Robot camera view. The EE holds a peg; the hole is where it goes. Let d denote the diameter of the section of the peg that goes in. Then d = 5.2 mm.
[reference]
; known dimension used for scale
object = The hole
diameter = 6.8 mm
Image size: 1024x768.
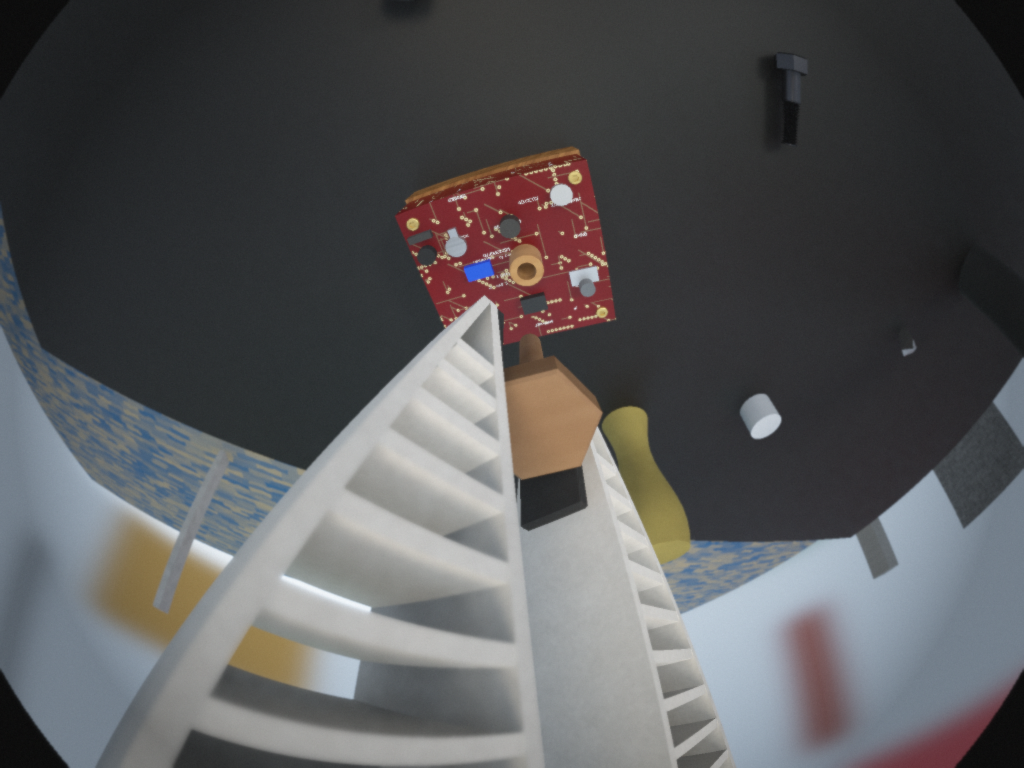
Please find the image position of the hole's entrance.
(526, 271)
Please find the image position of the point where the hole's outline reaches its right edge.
(536, 270)
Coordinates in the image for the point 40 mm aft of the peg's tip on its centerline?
(537, 422)
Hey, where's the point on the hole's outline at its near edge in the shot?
(525, 262)
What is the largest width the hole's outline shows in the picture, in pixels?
19 px
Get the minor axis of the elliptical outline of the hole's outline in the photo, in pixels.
17 px
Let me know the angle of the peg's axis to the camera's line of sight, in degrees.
16°
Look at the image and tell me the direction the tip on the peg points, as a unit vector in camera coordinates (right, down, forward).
[0.02, -0.38, 0.92]
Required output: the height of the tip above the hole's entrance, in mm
45.1 mm
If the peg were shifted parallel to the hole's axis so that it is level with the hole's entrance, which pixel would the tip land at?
(524, 269)
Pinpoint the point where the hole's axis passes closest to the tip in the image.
(533, 346)
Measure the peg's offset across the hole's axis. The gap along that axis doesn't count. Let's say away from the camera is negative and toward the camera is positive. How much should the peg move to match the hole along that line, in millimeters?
-0.9 mm
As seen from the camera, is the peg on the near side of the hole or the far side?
near
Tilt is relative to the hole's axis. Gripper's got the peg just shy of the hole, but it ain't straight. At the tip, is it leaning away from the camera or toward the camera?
Away
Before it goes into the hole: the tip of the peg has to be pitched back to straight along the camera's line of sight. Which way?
Toward the lens
